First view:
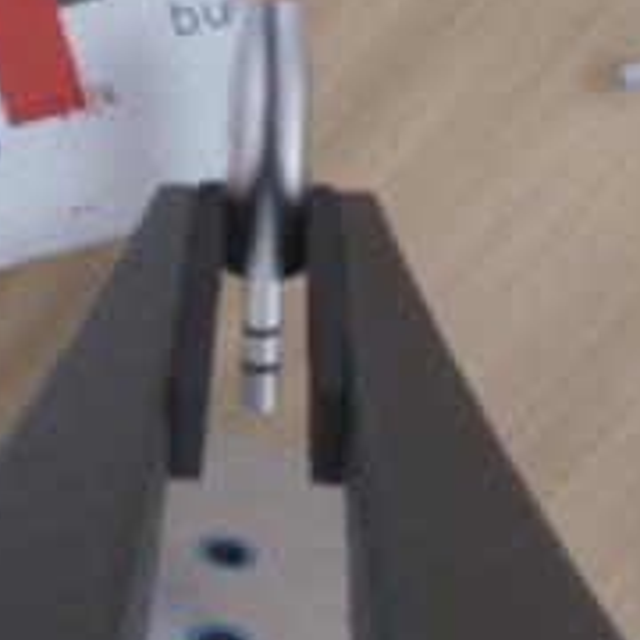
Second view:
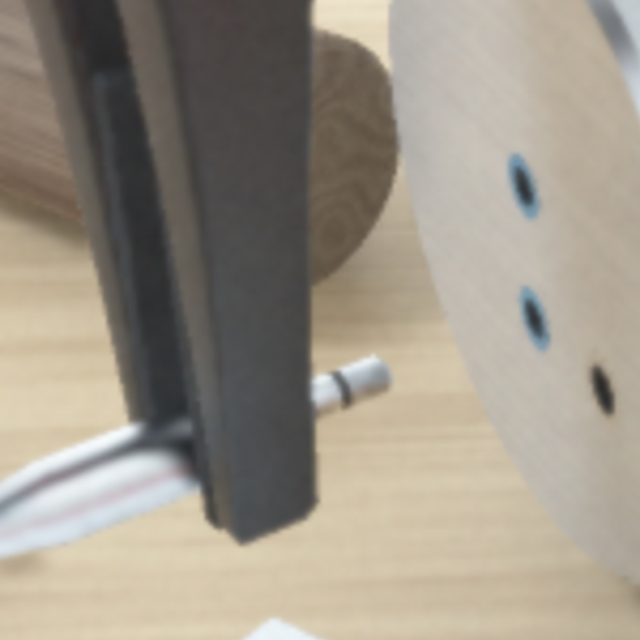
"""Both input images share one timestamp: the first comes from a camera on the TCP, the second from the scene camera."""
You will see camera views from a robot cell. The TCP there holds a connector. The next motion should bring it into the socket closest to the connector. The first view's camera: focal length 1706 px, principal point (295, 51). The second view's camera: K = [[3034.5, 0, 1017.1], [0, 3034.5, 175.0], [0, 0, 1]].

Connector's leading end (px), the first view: (258, 408)
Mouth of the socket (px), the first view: (226, 553)
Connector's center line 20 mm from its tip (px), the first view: (266, 201)
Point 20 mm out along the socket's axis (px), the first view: (260, 356)
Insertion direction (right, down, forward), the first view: [-0.16, 0.95, 0.27]
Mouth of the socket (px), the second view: (534, 318)
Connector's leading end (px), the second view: (384, 372)
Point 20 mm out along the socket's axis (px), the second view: (326, 384)
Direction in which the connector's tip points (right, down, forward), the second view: [0.76, -0.31, 0.57]
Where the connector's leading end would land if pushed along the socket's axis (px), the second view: (532, 326)
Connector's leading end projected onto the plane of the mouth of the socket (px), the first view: (234, 547)
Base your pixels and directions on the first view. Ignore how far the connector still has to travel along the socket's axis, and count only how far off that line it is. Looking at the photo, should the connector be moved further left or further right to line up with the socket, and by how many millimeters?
Further left, 0.6 mm
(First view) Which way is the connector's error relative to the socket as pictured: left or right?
Right
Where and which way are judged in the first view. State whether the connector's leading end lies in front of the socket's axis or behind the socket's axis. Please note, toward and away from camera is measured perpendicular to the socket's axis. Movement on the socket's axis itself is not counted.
Behind
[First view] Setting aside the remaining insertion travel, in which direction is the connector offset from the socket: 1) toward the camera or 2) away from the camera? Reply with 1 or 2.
2
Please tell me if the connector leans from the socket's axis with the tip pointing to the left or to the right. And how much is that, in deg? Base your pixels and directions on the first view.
7 degrees right
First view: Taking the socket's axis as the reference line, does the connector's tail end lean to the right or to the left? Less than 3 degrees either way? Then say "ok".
Left
